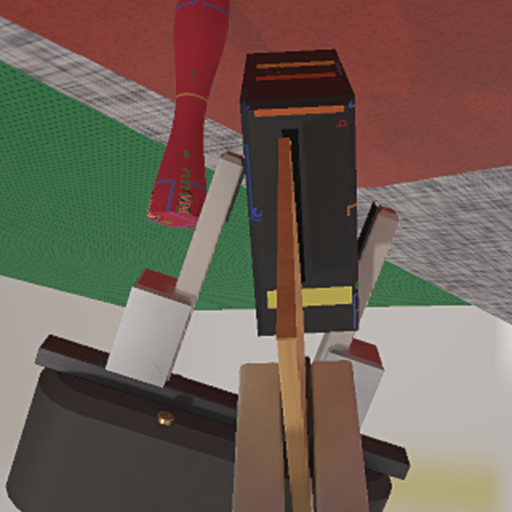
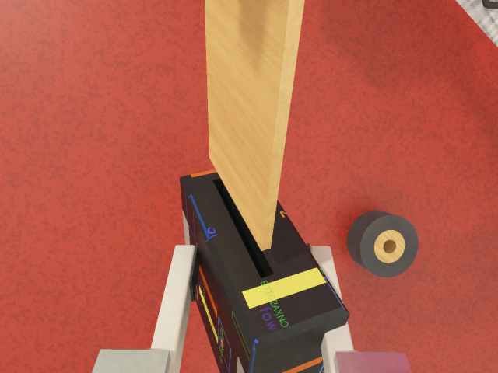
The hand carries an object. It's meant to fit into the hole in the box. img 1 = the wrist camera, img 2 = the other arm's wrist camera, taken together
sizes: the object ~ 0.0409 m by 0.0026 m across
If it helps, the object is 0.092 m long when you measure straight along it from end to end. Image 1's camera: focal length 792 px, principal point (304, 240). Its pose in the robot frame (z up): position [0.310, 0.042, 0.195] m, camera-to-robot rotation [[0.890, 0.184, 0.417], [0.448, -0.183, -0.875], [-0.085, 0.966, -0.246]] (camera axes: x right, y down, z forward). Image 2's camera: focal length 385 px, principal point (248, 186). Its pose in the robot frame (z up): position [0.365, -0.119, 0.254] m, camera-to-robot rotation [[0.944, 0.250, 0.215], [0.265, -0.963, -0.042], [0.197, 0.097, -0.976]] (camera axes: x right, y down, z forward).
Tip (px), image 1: (290, 218)
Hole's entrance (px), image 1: (294, 208)
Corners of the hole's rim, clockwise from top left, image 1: (281, 129), (298, 128), (305, 281), (290, 282)
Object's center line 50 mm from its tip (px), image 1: (293, 317)
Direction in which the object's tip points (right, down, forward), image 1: [-0.03, -0.40, 0.92]
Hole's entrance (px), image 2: (239, 221)
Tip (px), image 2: (236, 198)
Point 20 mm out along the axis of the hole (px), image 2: (243, 173)
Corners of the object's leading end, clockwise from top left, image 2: (209, 158), (216, 156), (270, 248), (261, 251)
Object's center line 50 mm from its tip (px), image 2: (242, 27)
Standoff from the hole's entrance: 0.0095 m
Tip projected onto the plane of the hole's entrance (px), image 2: (235, 219)
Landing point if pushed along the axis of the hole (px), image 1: (289, 204)
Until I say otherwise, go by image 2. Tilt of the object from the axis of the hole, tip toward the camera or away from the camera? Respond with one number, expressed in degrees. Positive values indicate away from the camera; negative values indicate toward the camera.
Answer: 0
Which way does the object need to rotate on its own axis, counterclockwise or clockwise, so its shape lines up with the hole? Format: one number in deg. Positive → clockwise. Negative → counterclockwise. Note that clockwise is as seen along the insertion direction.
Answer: 1
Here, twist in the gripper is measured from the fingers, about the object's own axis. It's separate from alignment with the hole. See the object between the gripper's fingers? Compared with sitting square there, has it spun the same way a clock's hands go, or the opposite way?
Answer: It has spun the opposite way to a clock's hands, by 3°.
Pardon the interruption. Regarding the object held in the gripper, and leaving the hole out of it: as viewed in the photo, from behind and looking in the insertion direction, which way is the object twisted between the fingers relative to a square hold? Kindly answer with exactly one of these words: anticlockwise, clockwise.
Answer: anticlockwise
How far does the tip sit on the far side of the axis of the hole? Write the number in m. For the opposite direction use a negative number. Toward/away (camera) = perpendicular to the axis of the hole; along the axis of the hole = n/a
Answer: 0.0007
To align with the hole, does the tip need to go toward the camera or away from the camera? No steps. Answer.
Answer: Toward
